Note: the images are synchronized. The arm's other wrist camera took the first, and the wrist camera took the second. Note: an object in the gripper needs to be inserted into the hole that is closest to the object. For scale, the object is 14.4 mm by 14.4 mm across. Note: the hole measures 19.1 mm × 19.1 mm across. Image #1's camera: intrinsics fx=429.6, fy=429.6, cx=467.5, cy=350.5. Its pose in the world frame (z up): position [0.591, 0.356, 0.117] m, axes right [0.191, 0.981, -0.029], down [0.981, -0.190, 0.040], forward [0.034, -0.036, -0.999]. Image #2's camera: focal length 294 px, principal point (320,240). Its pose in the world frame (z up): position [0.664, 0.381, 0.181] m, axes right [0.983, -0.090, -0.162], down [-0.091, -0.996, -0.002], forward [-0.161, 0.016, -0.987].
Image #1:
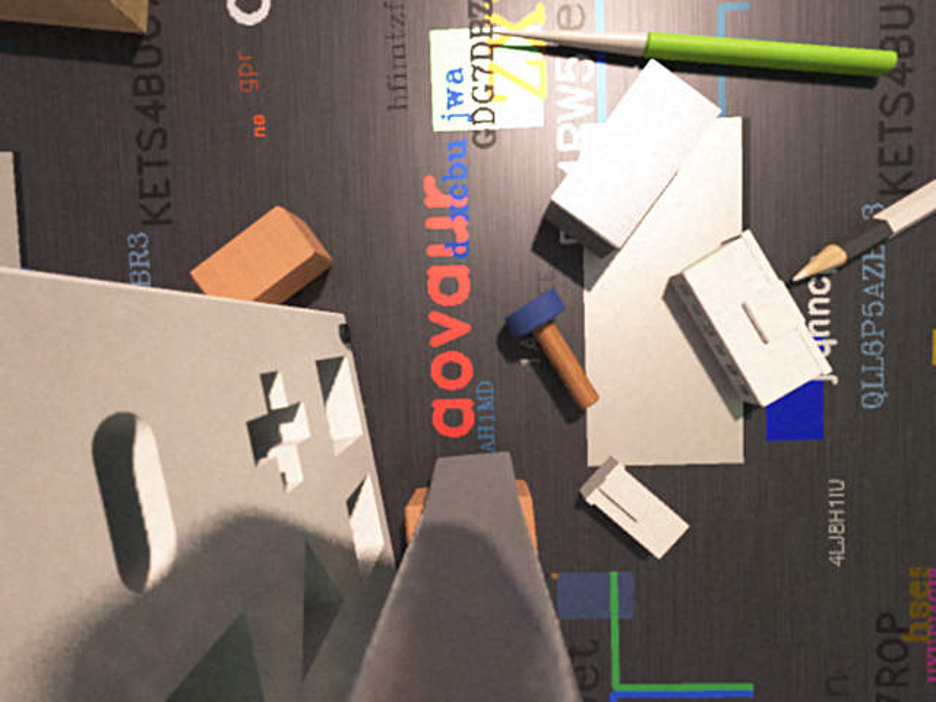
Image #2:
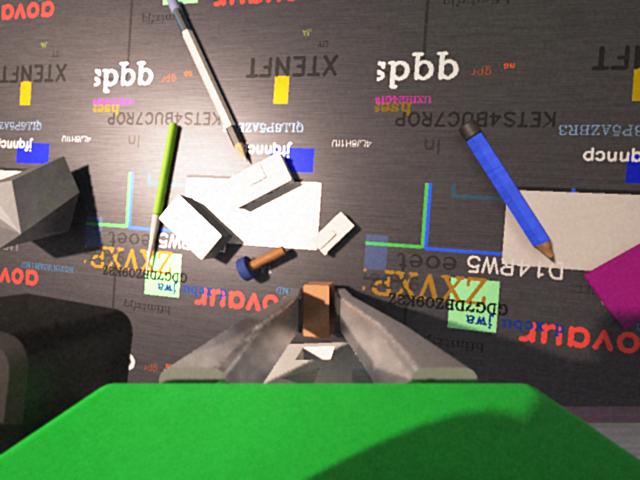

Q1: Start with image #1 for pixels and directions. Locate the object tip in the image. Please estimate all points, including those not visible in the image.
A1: (412,528)
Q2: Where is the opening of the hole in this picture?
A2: (366,524)
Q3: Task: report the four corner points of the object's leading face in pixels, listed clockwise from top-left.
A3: (414,493), (418,544), (409,568), (404,509)
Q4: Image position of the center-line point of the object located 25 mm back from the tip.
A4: (517,518)
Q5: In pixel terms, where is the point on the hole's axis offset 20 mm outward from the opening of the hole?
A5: (449,509)
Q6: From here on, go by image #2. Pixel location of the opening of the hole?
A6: (315,352)
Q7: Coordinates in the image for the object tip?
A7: (319,333)
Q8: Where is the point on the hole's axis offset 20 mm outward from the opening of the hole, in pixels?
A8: (312,317)
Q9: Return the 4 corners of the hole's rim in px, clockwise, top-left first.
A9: (302,347), (334,346), (330,359), (294,360)
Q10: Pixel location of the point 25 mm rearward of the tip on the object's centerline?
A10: (319,289)
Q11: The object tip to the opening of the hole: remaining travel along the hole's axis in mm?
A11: 10.3 mm
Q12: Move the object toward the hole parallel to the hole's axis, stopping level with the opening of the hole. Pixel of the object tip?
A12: (321,352)
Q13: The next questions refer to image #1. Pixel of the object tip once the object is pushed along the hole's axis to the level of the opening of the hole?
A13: (369,535)
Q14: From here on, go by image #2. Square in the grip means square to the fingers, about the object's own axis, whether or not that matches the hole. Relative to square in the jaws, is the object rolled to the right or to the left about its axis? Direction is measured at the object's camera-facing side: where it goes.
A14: Left
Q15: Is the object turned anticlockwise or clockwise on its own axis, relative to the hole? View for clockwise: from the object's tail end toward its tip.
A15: Clockwise
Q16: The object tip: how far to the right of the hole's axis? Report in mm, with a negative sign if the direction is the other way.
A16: +3.1
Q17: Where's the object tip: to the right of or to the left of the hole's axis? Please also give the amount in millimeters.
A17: Right, 3.1 mm
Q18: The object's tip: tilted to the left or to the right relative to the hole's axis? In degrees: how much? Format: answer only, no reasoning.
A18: Left, 5.1 degrees
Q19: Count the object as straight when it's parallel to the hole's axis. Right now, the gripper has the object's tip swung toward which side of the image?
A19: Left
